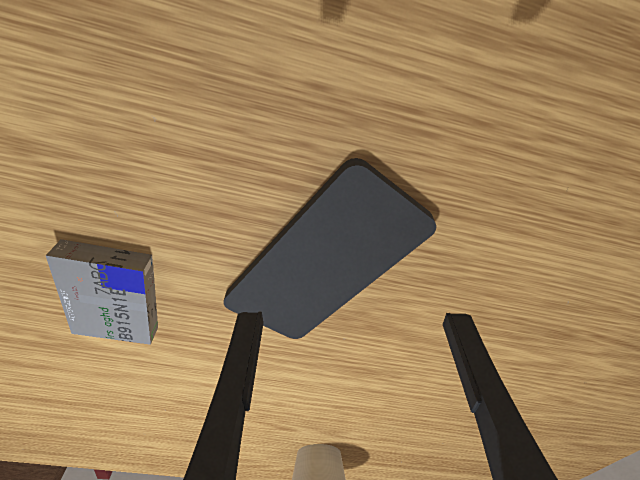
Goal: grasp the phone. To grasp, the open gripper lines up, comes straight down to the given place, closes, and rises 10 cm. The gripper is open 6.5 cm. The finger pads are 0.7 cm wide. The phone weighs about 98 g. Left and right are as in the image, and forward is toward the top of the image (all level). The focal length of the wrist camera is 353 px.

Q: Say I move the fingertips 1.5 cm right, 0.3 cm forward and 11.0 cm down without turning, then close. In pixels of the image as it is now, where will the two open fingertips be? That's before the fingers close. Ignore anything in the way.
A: [312, 168] and [421, 168]

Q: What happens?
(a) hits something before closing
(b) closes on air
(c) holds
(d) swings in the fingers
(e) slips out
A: e
